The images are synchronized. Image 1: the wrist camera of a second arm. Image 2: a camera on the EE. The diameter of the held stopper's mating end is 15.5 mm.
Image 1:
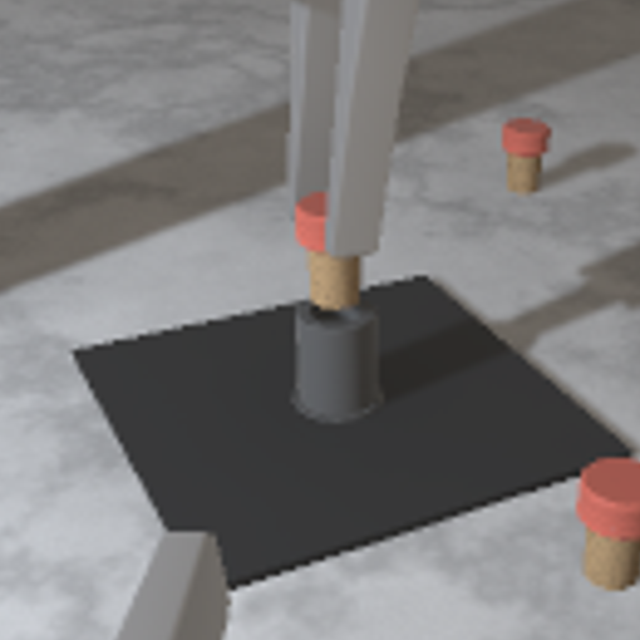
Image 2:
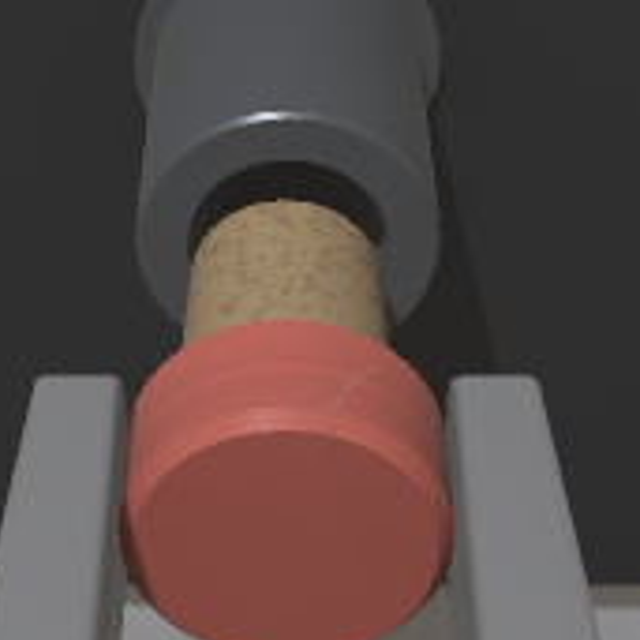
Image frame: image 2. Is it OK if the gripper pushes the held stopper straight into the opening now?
Yes. It's lined up and straight, so push it straight in.
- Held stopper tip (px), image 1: (335, 297)
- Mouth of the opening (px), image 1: (335, 310)
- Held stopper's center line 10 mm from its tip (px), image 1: (334, 267)
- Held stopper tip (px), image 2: (285, 280)
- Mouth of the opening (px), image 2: (287, 246)
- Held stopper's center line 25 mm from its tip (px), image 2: (286, 499)
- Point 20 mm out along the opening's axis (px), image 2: (288, 406)
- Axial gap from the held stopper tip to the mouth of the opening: 4.5 mm
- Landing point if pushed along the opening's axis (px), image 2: (285, 247)
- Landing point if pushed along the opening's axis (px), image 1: (336, 311)
